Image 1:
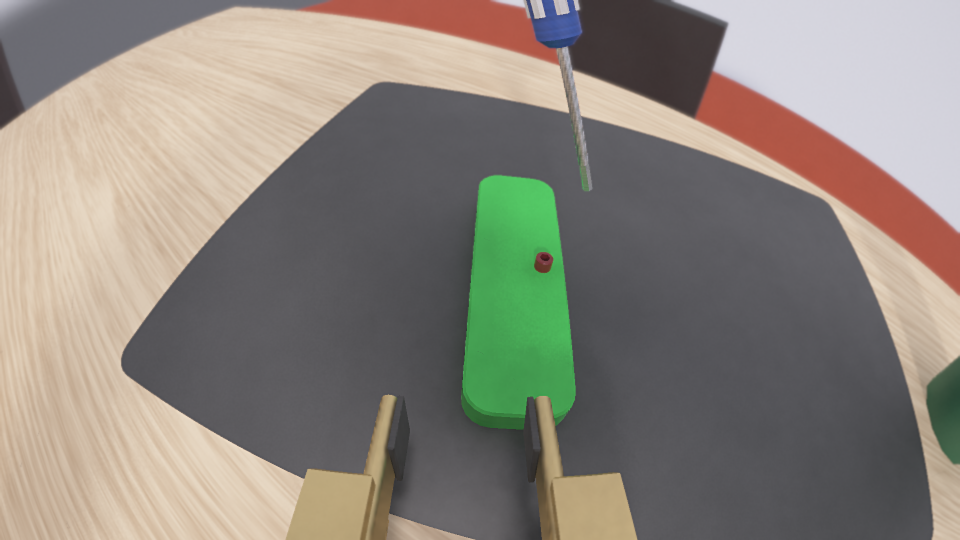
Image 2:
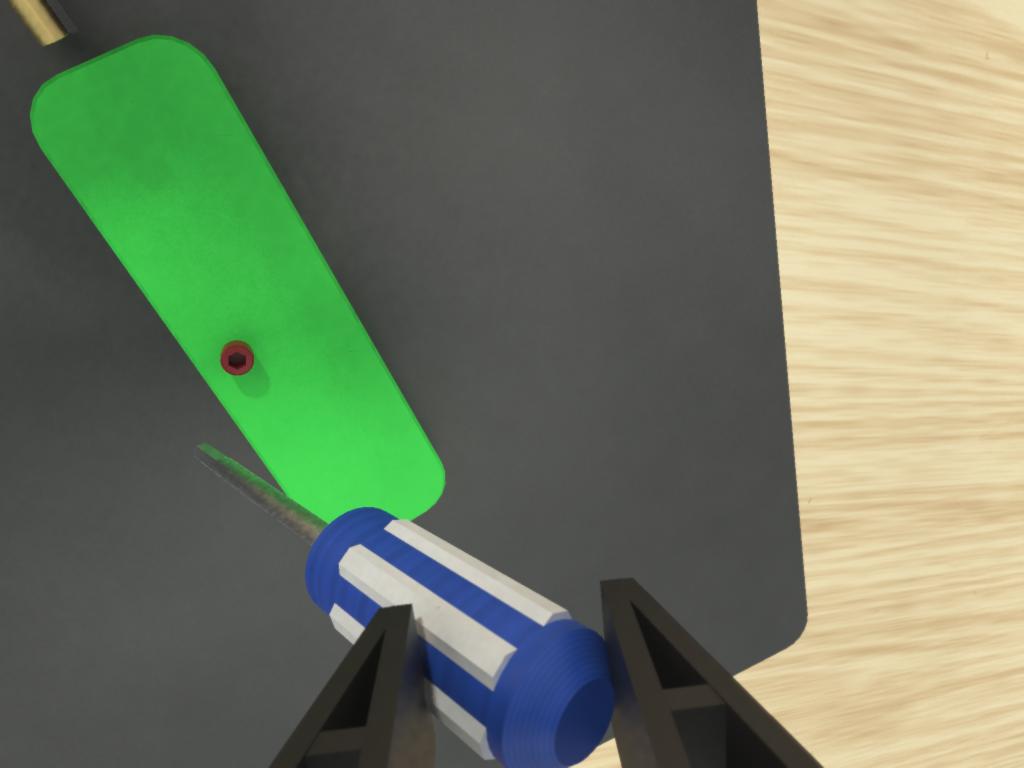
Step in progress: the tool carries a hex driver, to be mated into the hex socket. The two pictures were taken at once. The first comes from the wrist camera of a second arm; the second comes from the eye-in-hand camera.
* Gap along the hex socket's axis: 30 mm
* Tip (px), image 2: [202, 451]
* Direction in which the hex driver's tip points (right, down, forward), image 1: [0.27, 0.75, 0.61]
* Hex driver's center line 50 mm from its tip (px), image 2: [344, 551]
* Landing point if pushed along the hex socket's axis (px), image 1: [568, 251]
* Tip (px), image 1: [587, 189]
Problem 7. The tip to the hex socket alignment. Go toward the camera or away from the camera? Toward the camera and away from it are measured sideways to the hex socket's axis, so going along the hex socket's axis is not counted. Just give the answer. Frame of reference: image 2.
Toward
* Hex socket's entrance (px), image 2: [237, 360]
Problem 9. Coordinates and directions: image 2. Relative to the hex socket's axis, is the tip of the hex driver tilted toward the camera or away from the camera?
Away
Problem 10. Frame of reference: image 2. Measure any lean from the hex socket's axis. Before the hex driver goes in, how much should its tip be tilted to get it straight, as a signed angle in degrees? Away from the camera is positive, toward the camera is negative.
-6°
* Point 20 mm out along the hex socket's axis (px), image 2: [237, 386]
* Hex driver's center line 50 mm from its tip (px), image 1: [561, 45]
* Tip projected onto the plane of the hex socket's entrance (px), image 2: [208, 401]
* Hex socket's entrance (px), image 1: [545, 257]
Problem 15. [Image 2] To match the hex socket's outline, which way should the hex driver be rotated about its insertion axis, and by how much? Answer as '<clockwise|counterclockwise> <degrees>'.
counterclockwise 19
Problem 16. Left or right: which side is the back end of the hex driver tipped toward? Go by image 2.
Right
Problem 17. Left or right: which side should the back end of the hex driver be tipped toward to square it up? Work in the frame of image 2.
Left
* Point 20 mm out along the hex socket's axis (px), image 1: [555, 217]
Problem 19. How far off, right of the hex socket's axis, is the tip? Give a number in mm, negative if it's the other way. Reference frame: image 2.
-5
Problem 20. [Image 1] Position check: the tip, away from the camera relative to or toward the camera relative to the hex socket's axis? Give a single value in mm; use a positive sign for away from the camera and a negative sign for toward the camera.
7
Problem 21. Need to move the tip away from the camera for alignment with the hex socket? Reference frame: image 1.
No
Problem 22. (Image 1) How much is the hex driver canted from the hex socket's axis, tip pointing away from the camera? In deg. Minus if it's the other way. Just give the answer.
-2
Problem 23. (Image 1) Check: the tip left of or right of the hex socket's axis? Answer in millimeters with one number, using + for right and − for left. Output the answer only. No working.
8
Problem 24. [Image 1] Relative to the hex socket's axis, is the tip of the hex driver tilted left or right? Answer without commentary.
Right
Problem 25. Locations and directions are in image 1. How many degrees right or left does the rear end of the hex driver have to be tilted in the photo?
22° right.
